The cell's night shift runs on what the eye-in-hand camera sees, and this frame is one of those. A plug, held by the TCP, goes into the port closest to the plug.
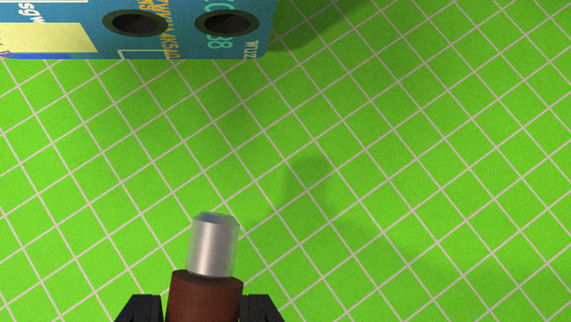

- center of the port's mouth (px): x=226, y=24
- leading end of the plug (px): x=217, y=214
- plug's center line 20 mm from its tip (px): x=203, y=306
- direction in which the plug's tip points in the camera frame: [0.15, -0.98, 0.13]
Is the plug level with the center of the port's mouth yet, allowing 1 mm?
no
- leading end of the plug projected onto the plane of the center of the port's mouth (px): x=217, y=27
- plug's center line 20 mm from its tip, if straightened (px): x=217, y=309
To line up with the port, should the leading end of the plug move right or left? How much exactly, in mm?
right, 2.2 mm
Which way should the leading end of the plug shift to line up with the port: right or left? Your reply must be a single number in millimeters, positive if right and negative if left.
2.2
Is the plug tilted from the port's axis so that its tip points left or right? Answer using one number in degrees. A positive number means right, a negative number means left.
9
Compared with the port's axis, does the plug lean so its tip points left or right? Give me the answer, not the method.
right
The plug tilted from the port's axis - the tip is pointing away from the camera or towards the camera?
towards
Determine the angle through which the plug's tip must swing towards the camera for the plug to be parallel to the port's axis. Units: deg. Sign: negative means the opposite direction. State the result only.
-9
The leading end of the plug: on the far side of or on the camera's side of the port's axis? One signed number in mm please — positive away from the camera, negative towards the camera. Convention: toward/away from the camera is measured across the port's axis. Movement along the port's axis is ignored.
2.1
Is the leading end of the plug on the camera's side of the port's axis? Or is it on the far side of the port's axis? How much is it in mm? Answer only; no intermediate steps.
far side, 2.1 mm
